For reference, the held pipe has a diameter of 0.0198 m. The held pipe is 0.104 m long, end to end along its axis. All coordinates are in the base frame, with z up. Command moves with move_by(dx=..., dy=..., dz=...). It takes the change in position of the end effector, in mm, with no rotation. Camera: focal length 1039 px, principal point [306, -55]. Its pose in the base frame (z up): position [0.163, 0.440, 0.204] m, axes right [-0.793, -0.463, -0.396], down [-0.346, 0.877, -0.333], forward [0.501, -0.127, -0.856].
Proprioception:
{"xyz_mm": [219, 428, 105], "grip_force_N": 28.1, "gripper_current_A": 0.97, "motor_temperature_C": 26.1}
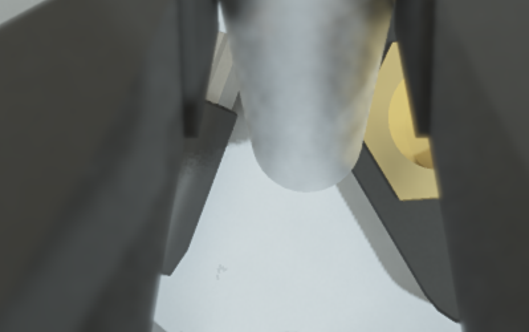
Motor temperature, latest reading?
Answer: 26.1 C

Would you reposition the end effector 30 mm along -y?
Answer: move_by(dx=0, dy=-30, dz=0)

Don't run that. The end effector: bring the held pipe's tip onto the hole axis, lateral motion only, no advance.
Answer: move_by(dx=-13, dy=-15, dz=0)
